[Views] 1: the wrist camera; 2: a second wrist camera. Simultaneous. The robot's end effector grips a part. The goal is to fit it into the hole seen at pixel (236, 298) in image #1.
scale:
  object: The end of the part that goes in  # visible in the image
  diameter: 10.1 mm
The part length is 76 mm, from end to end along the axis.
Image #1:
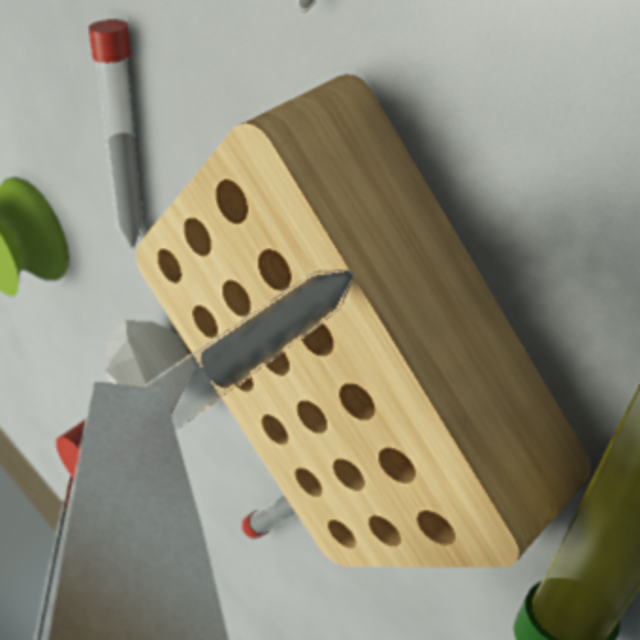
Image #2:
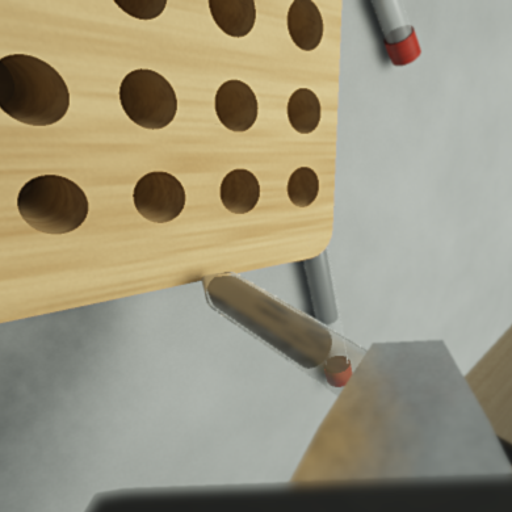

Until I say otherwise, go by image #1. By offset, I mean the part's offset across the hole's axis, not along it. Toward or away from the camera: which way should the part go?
Away from the camera
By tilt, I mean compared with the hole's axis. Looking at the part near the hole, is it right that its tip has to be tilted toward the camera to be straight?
Yes
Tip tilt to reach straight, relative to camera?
1.6° toward the camera.
